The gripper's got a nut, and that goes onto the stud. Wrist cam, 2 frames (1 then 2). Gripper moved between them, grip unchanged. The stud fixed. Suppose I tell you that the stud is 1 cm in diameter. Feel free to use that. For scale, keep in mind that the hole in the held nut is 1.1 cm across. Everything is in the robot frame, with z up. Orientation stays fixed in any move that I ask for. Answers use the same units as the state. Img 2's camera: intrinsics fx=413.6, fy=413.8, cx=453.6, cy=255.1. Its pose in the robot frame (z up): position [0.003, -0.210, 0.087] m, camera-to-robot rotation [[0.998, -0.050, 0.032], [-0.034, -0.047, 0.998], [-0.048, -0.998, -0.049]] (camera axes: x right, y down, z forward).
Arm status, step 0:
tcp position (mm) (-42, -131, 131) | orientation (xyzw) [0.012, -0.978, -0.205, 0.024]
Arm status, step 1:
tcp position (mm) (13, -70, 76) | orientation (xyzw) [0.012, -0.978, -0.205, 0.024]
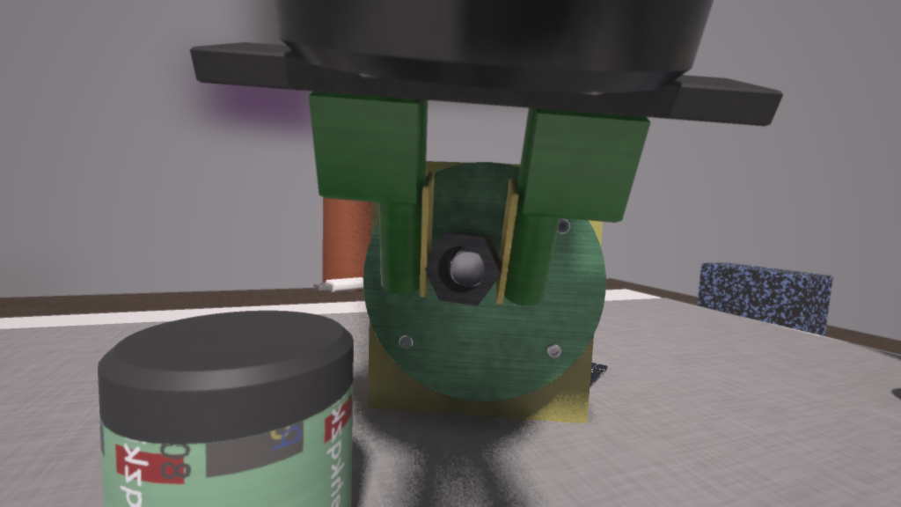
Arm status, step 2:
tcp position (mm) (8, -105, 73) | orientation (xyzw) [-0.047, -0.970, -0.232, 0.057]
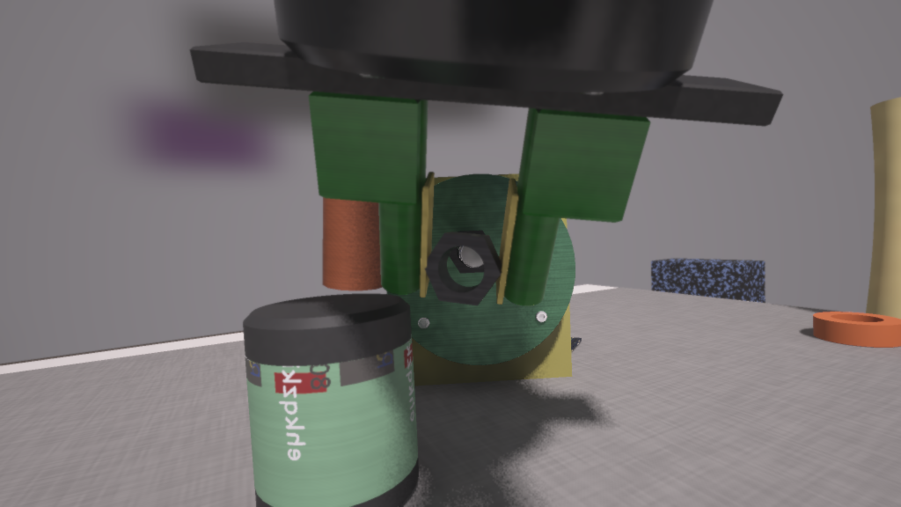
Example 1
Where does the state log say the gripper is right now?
(8, -105, 73)
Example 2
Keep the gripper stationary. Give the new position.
(8, -105, 73)
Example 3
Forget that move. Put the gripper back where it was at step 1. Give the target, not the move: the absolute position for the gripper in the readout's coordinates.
(13, -70, 76)
